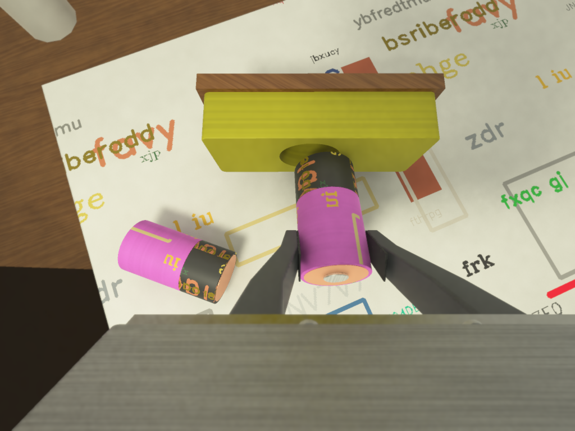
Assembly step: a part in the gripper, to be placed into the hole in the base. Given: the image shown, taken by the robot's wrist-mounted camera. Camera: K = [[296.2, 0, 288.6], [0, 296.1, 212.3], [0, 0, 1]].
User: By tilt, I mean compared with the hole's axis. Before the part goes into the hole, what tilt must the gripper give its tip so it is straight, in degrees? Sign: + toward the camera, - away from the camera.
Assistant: +18°
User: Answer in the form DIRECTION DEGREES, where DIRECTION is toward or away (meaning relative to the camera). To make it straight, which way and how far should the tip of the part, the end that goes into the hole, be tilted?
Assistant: toward 18
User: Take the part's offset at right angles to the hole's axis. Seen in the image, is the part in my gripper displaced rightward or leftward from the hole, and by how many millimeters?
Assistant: Rightward, 8 mm
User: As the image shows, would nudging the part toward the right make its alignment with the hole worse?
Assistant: Yes
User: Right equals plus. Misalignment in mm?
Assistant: 8 mm
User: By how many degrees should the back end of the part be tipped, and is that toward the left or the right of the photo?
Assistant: 4°, toward the left.
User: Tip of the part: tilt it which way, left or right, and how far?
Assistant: 4° to the right
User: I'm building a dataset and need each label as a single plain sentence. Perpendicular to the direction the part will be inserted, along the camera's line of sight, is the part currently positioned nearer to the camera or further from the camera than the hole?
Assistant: It is positioned further from the camera.
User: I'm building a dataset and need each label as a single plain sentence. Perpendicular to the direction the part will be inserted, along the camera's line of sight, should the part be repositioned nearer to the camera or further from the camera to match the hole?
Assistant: It should be repositioned nearer to the camera.
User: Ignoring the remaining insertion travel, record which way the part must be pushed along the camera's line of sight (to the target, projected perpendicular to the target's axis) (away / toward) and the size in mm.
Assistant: Toward, 6 mm
